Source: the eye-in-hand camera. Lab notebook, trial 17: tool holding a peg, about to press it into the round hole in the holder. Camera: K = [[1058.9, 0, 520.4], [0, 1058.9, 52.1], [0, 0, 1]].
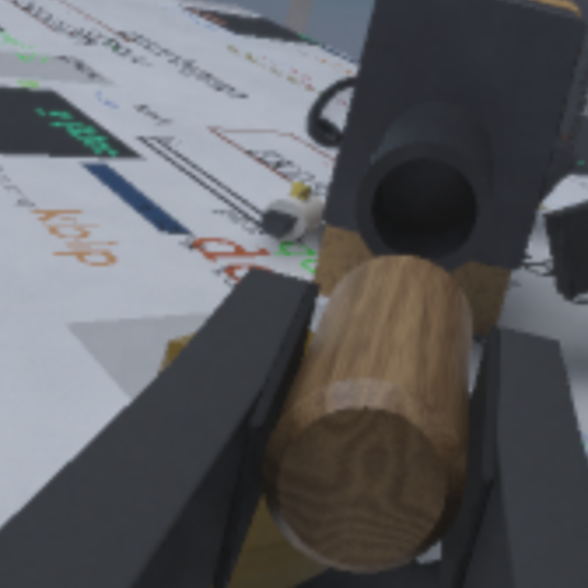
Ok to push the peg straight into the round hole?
Yes. It's lined up and straight, so guide it straight in.
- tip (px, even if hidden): [399, 321]
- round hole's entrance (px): [424, 209]
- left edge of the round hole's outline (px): [372, 198]
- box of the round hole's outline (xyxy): [371, 158, 476, 260]
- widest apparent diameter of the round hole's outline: 106 px
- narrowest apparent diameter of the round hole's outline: 102 px
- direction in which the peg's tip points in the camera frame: [-0.03, -0.11, 0.99]
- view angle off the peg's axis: 21.2 degrees
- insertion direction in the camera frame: [-0.03, -0.11, 0.99]
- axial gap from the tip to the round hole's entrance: 58 mm
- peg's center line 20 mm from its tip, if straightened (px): [385, 384]
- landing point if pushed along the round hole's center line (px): [424, 209]
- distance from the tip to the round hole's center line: 0 mm
